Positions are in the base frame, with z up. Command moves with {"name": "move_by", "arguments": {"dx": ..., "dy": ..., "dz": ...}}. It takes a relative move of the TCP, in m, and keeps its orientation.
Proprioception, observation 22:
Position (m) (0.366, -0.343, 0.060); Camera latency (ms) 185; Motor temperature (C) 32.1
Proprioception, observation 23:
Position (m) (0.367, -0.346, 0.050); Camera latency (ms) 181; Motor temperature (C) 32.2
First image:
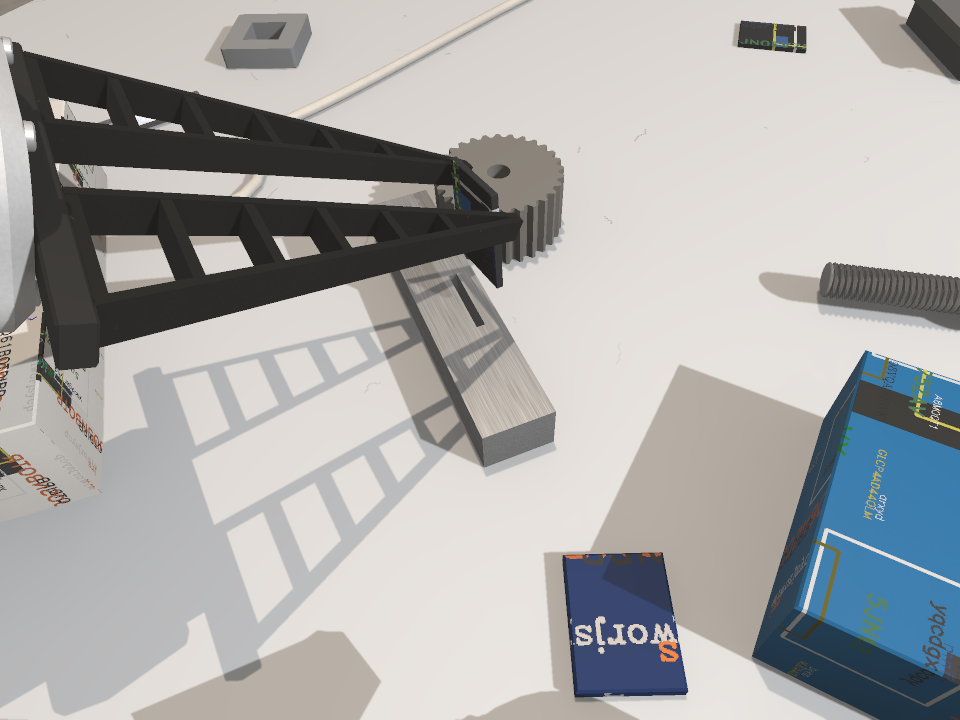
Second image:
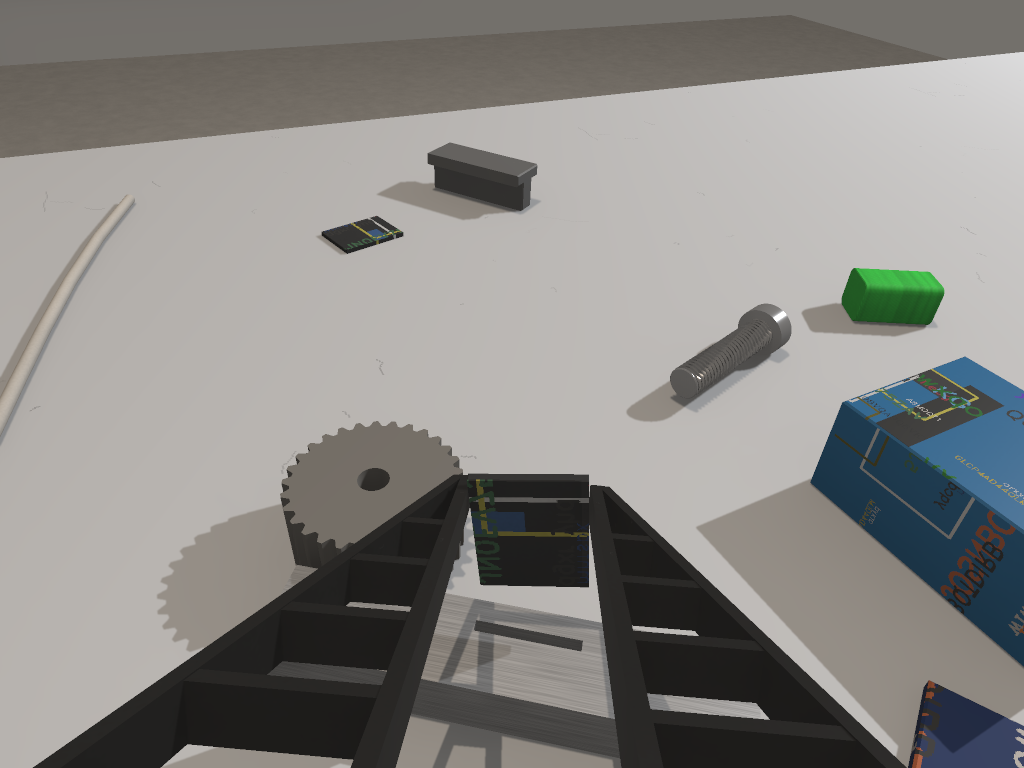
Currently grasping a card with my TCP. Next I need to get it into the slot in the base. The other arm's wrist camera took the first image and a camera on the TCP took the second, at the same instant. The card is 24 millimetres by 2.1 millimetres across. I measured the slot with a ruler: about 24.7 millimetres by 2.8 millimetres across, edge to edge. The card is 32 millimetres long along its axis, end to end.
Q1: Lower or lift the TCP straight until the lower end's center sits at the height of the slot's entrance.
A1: {"name": "move_by", "arguments": {"dx": 0.000, "dy": 0.000, "dz": -0.012}}
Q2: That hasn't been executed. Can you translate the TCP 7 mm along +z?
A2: {"name": "move_by", "arguments": {"dx": 0.000, "dy": 0.000, "dz": 0.007}}
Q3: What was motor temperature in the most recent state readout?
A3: 32.2 C
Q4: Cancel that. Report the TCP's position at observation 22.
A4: (0.366, -0.343, 0.060)
